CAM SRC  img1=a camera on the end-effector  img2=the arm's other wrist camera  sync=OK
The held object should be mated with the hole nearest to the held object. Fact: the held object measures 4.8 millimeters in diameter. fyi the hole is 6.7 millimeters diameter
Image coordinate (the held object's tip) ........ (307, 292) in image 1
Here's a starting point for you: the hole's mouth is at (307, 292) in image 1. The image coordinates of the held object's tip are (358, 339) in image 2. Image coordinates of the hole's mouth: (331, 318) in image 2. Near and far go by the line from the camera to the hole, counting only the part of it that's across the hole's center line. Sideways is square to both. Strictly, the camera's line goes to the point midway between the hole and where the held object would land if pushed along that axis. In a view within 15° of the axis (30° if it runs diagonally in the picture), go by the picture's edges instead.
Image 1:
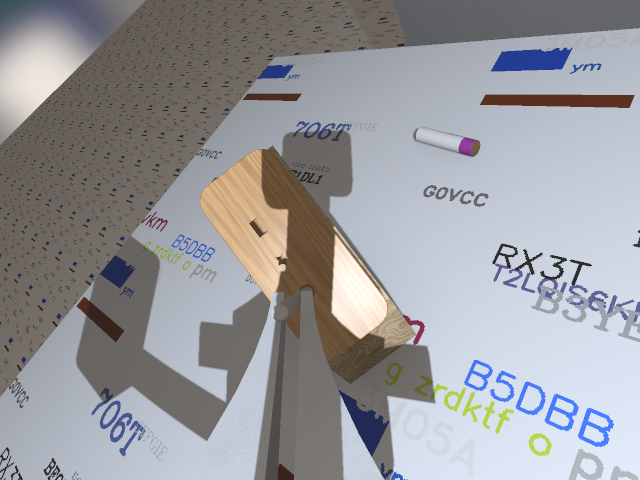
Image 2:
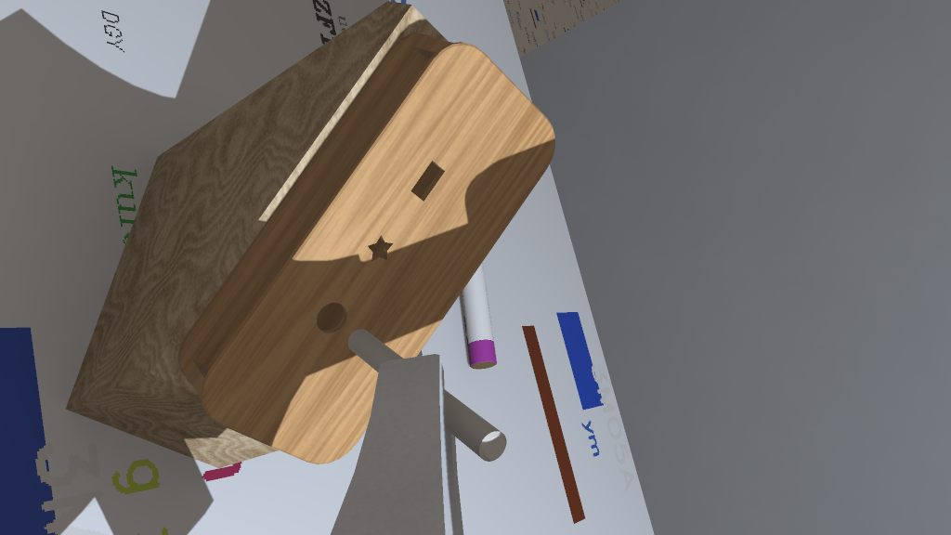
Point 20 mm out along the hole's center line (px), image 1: (302, 298)
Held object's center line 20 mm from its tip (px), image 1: (298, 299)
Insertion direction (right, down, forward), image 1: [0.05, 0.01, 1.00]
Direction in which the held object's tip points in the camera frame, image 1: [0.13, 0.01, 0.99]
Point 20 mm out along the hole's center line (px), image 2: (376, 358)
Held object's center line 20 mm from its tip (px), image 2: (405, 377)
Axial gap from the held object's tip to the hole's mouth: 10.1 mm
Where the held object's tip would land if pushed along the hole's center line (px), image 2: (336, 320)
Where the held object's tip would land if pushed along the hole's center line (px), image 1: (309, 290)
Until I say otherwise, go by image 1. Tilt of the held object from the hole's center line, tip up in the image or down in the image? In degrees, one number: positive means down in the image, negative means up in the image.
0
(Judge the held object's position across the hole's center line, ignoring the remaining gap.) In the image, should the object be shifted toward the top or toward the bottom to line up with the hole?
Toward the bottom
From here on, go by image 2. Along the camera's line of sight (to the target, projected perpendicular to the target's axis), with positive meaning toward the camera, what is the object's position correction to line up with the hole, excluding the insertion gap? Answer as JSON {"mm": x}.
{"mm": 1.2}
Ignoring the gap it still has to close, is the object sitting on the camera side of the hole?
No
